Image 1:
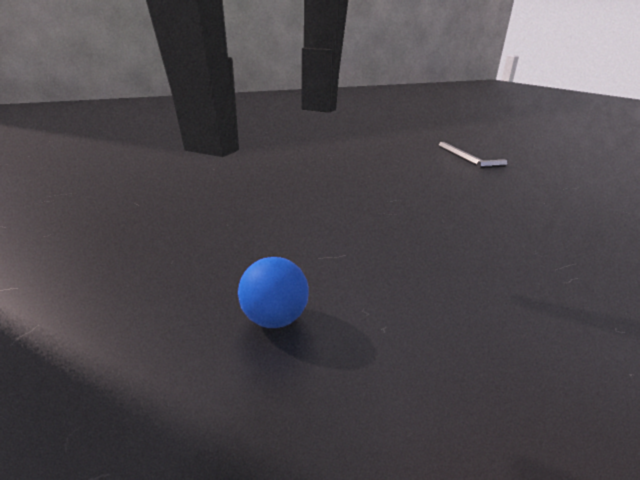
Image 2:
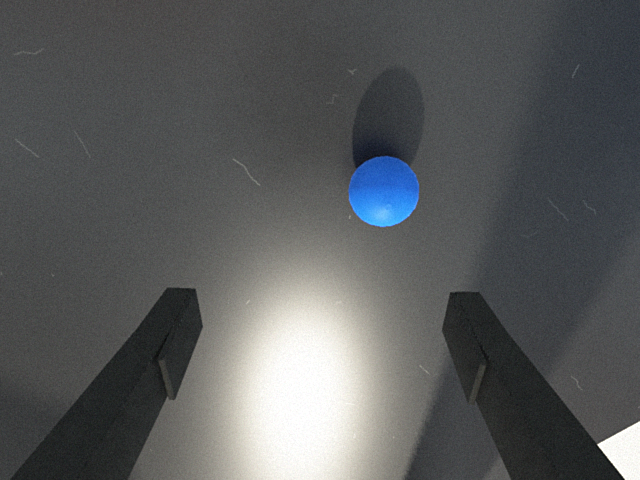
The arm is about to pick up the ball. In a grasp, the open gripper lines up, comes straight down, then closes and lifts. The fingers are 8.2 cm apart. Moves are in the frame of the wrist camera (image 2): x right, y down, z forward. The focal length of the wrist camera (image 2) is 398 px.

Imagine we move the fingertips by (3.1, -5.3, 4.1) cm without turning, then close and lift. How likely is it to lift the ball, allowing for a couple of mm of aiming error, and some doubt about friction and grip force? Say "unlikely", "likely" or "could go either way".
could go either way
